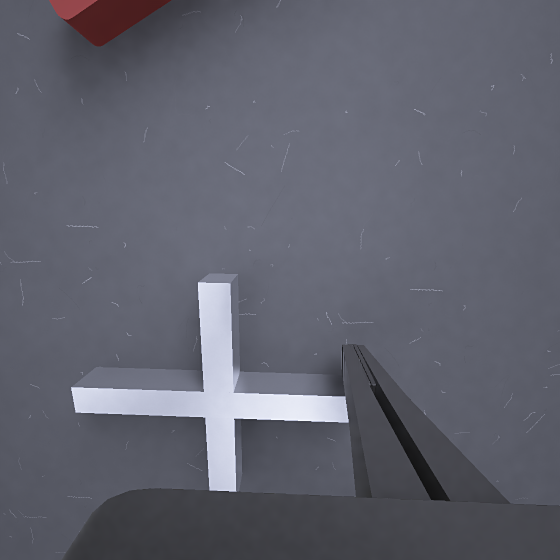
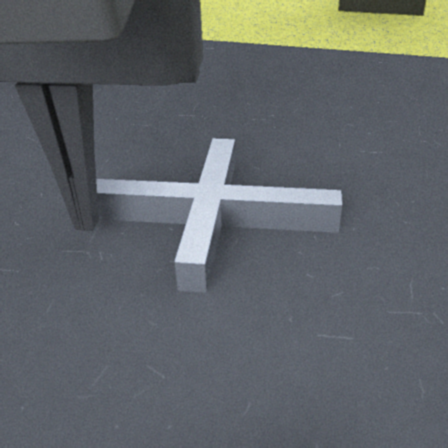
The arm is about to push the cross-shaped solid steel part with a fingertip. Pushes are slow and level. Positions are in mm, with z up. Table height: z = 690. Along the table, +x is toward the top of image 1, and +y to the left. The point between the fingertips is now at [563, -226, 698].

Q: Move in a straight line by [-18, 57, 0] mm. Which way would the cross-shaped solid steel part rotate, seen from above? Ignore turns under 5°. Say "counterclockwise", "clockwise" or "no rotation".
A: no rotation
